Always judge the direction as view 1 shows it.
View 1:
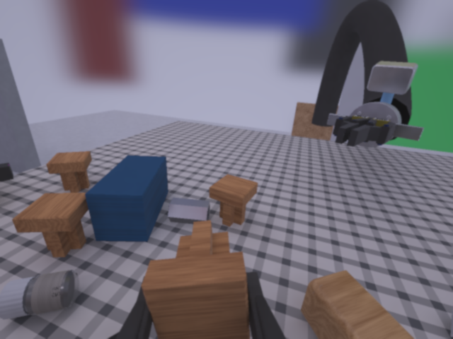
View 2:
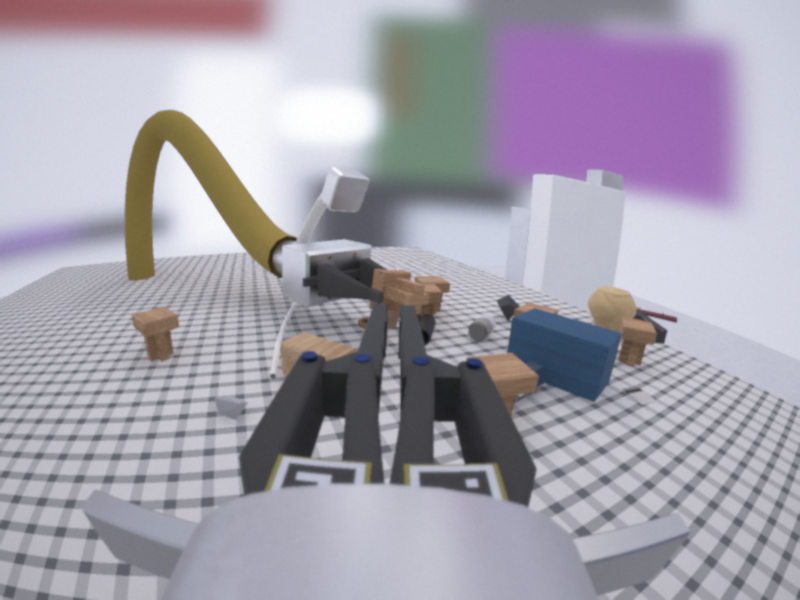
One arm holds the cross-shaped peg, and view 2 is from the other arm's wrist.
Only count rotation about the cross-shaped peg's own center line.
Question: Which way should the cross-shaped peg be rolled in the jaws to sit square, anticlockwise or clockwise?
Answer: clockwise
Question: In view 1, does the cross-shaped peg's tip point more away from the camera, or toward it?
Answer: away
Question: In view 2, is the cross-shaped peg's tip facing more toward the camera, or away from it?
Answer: toward
